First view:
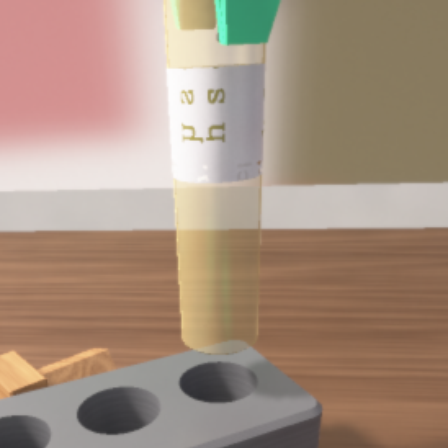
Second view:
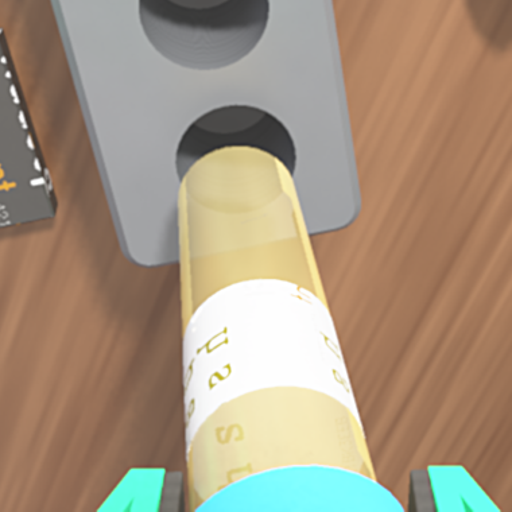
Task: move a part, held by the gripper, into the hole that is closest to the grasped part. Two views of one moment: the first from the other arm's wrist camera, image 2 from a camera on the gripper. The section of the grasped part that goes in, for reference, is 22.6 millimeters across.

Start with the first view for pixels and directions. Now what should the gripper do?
It's lined up and straight, so guide it straight in.
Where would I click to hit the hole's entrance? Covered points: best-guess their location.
(218, 381)
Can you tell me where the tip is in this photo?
(220, 339)
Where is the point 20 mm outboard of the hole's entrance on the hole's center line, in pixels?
(217, 324)
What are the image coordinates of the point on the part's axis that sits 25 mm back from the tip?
(218, 258)
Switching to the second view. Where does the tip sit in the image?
(236, 197)
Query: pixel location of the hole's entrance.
(236, 160)
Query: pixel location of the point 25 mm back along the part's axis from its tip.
(247, 266)
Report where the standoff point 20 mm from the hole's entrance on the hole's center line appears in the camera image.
(243, 206)
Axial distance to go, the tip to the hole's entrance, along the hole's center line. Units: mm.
15 mm
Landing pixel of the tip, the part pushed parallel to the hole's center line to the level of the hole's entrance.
(231, 162)
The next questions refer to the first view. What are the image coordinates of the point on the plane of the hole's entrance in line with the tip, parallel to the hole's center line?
(220, 382)
